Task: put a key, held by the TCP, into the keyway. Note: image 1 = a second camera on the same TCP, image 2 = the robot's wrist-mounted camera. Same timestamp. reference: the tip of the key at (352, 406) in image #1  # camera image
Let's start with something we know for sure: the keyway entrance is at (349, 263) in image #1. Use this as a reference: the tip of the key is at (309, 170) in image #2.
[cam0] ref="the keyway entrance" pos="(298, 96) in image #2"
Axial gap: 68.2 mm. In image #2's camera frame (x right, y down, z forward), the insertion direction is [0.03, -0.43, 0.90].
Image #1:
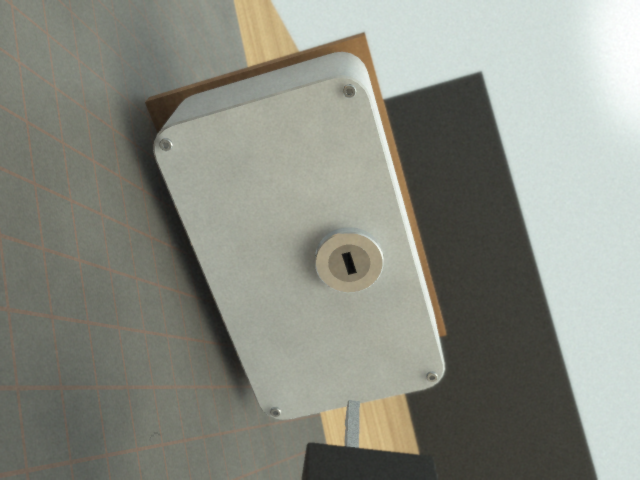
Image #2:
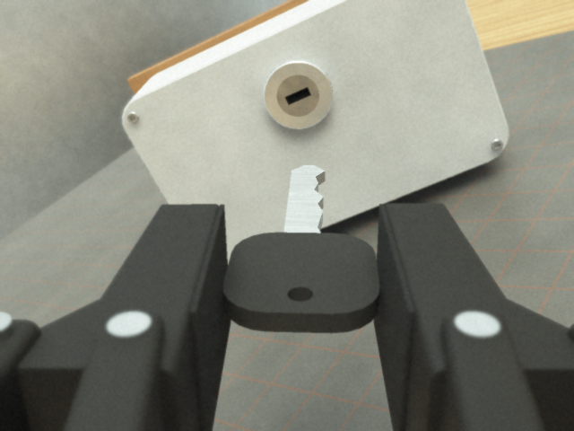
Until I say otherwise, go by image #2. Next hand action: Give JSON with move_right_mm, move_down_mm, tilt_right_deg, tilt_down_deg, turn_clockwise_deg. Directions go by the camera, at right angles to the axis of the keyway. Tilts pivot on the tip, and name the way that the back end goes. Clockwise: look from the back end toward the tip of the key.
{"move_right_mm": -3.5, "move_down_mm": 0.9, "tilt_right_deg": 2, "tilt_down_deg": -2, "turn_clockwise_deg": -24}
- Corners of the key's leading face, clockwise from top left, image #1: (347, 401), (358, 402), (356, 410), (346, 409)
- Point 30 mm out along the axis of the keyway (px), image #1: (349, 311)
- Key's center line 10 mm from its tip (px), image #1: (351, 432)
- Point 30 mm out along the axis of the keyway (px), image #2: (296, 124)
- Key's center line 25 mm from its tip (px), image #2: (305, 221)
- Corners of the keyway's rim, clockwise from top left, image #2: (284, 97), (307, 86), (311, 95), (288, 105)
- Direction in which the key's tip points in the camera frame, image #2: [0.06, -0.46, 0.89]
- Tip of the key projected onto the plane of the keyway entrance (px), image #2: (309, 93)
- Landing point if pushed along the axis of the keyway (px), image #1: (350, 273)
